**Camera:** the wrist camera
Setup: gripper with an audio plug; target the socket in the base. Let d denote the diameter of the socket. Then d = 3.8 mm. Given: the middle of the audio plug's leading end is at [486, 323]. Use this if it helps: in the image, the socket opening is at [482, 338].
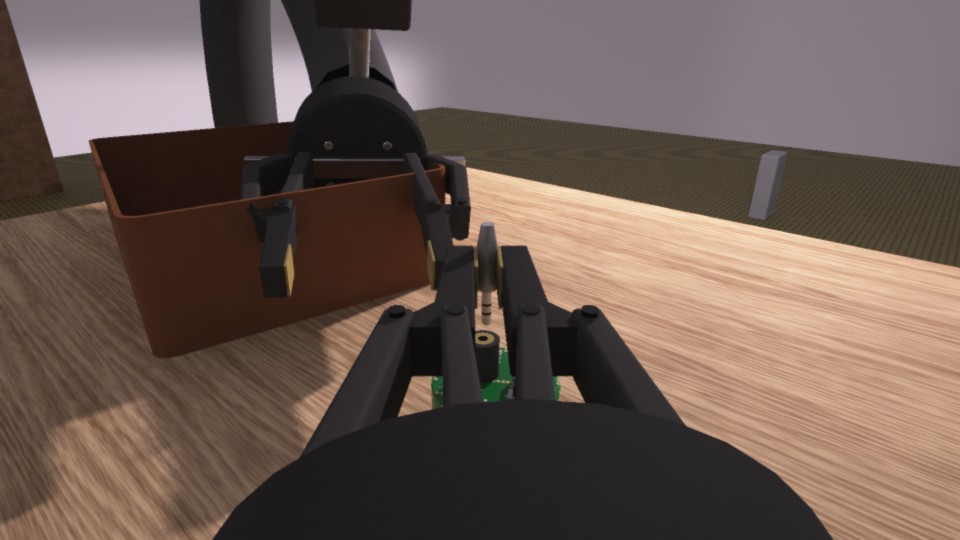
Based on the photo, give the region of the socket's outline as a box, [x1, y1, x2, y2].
[477, 335, 488, 341]
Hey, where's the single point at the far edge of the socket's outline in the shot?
[483, 335]
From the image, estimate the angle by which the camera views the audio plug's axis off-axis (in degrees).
61 degrees
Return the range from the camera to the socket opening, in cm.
19.6 cm
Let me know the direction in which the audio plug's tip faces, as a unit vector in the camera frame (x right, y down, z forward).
[0.00, 0.92, 0.40]
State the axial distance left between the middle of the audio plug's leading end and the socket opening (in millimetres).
5.1 mm
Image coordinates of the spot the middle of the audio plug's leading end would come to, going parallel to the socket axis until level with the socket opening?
[486, 335]
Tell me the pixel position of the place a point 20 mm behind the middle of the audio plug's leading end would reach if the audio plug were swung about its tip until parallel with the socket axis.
[486, 272]
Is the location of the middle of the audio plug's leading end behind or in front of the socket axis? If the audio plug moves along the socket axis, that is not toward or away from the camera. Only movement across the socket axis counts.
behind
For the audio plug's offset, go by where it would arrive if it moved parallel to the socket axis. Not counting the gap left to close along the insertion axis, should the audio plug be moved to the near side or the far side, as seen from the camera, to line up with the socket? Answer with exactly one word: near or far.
near
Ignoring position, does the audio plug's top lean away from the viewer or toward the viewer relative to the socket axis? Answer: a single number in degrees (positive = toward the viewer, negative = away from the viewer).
0
